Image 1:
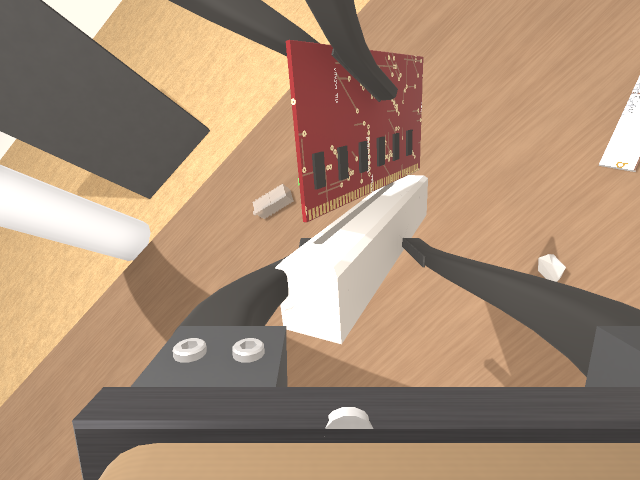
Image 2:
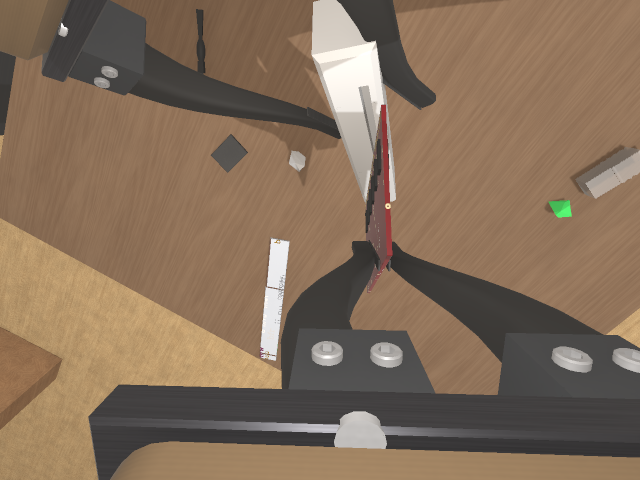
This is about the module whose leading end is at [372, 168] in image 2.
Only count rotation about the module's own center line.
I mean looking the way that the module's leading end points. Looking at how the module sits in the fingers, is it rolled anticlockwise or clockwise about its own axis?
Anticlockwise
